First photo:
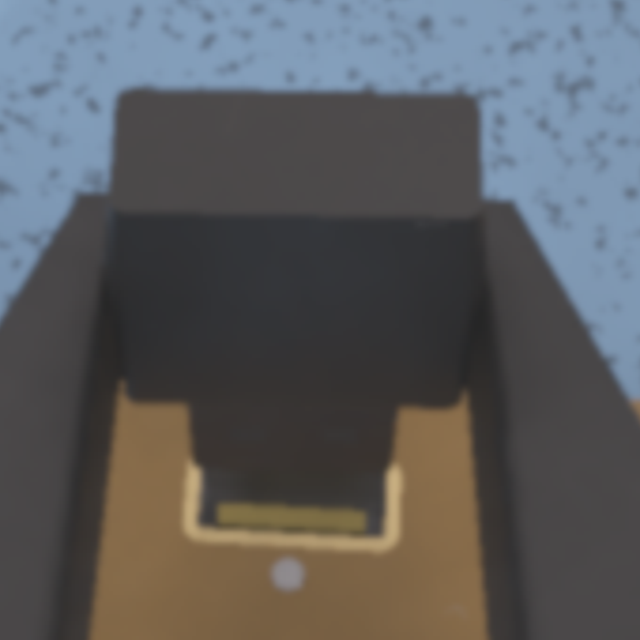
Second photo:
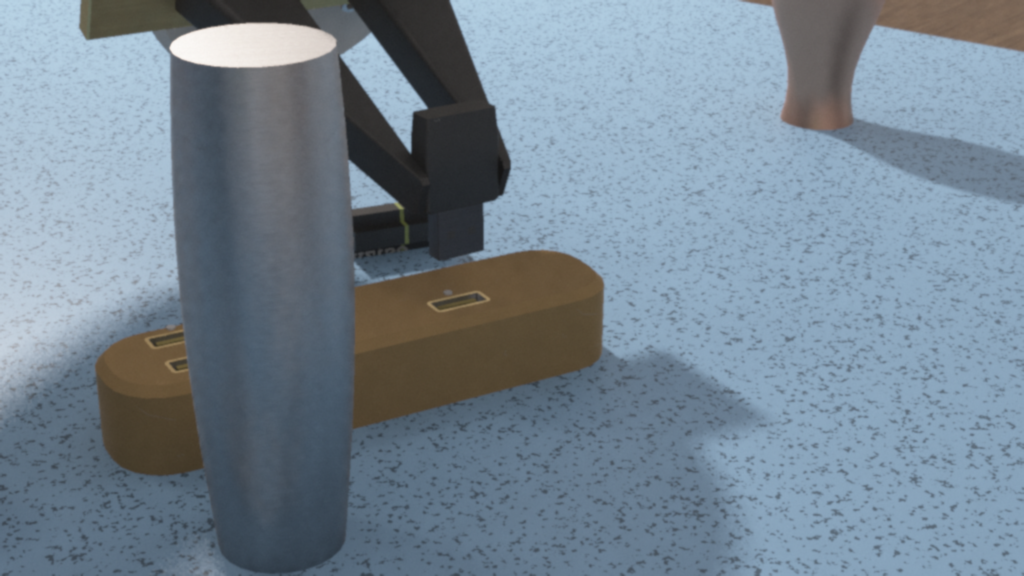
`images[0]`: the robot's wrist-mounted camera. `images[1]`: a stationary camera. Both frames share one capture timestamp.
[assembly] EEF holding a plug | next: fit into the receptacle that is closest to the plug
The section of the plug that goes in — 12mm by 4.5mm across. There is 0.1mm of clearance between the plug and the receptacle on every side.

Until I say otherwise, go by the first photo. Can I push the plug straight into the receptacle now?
Not yet. Twist the plug 2.4° clockwise, as seen from its top. Shift the plug 0.9 mm farther from the camera. Then guide it straight in.
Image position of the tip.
x=292, y=437
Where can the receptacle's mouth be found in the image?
x=292, y=499
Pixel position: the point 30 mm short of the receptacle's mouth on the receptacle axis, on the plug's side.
x=296, y=278
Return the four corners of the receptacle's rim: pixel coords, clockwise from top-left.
x=201, y=460, x=388, y=470, x=385, y=539, x=195, y=529
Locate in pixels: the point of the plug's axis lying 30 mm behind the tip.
x=296, y=190
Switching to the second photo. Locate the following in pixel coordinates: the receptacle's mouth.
x=458, y=301
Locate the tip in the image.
x=456, y=253
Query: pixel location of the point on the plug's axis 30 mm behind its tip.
x=454, y=125
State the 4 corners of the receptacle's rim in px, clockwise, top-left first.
x=429, y=303, x=477, y=292, x=487, y=299, x=439, y=310
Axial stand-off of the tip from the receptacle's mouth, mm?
11.6 mm
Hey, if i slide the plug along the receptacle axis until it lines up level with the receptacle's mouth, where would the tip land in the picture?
x=457, y=300
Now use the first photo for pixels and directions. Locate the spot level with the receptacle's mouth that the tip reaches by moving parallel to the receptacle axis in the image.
x=291, y=512
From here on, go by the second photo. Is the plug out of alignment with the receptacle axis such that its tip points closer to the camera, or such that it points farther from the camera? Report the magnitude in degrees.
closer, 0.9°
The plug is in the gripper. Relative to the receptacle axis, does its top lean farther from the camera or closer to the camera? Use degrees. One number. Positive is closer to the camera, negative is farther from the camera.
-0.9
